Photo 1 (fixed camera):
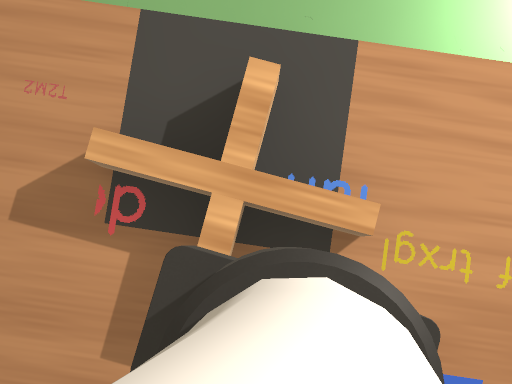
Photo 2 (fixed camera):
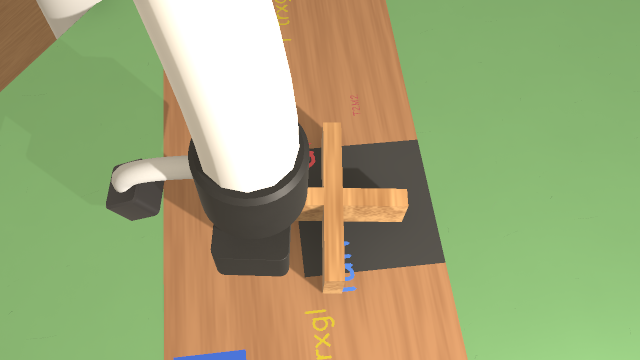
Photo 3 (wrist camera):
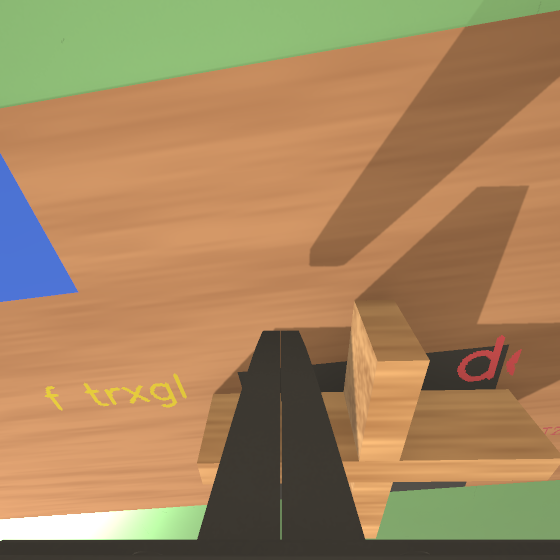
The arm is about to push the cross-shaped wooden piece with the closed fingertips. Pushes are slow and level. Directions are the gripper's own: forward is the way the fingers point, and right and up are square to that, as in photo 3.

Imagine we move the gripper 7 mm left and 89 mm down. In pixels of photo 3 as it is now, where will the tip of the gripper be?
[267, 476]

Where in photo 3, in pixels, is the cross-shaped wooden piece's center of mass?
[366, 433]

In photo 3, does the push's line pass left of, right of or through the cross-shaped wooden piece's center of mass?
Left of it

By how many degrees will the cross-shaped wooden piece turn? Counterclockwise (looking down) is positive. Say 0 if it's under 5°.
33

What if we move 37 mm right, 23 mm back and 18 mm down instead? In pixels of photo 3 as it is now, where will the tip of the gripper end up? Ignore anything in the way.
[402, 430]

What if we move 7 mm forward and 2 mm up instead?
[280, 319]

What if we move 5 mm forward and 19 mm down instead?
[280, 363]

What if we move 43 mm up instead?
[280, 213]

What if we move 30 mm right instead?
[369, 335]
